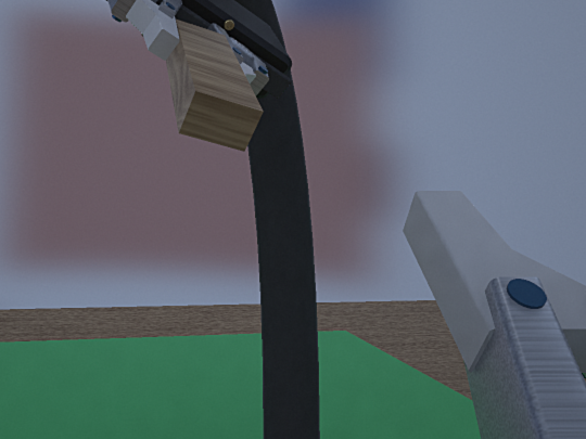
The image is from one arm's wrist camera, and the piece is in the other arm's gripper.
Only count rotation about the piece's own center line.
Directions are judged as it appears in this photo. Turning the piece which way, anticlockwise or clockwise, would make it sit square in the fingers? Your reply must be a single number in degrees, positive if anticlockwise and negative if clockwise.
-15

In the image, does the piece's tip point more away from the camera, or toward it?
toward
